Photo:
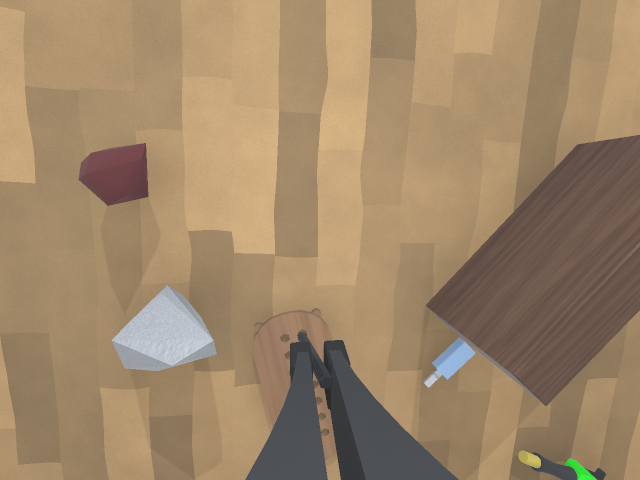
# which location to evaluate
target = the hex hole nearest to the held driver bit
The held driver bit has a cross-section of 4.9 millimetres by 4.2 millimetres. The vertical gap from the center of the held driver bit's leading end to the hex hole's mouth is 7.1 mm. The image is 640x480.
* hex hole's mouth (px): [302, 333]
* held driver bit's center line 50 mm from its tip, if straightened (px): [310, 400]
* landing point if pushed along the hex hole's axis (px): [300, 330]
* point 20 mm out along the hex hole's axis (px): [305, 352]

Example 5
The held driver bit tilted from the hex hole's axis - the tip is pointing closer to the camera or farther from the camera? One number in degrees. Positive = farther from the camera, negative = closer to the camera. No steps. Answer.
+10

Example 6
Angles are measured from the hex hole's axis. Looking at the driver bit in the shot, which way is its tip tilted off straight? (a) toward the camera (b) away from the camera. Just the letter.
b
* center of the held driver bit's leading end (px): [301, 336]

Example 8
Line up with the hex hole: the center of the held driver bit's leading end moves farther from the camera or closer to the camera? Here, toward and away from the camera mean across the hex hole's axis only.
farther

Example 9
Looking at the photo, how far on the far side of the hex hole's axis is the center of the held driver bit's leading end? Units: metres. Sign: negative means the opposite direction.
-0.0021

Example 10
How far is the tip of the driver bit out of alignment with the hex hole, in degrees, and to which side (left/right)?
6 degrees, left

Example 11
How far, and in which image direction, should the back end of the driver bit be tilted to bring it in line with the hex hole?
6° to the left

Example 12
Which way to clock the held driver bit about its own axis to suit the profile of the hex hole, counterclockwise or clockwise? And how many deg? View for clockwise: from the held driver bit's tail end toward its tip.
counterclockwise, 2°
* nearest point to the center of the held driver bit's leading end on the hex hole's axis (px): [303, 340]
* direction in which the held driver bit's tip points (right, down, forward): [-0.20, 0.03, 0.98]
